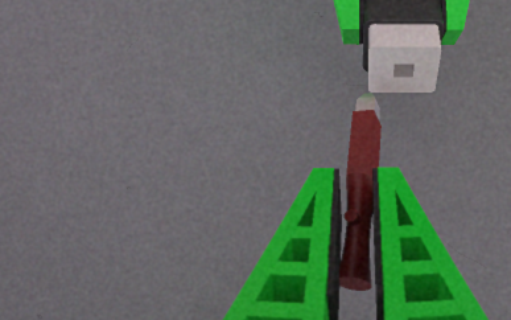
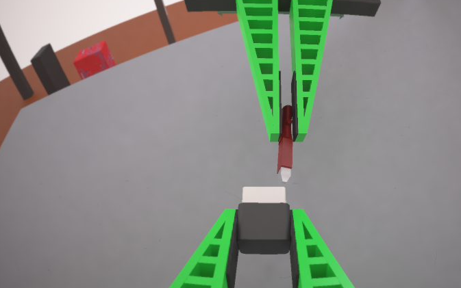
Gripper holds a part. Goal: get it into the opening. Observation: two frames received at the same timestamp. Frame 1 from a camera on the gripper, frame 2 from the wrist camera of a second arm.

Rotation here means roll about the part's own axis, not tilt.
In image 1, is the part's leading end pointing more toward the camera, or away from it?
Away
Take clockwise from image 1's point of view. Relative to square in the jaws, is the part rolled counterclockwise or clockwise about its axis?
Counterclockwise
